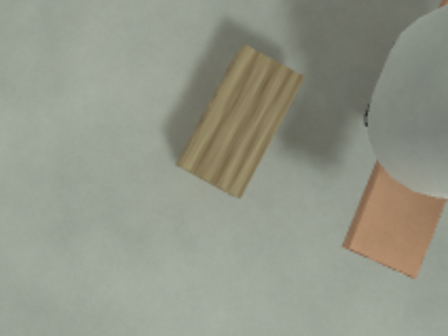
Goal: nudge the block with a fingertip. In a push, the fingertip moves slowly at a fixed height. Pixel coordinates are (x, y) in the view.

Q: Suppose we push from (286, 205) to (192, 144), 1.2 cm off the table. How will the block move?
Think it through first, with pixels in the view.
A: In the view, it goes mostly left.
The center of mass is at (237, 122).
The push's line passes below the center of mass.
Pushing left, below the center of mass, turns it clockwise.
Answer: It slides, and turns clockwise by about 55° (seen from above).
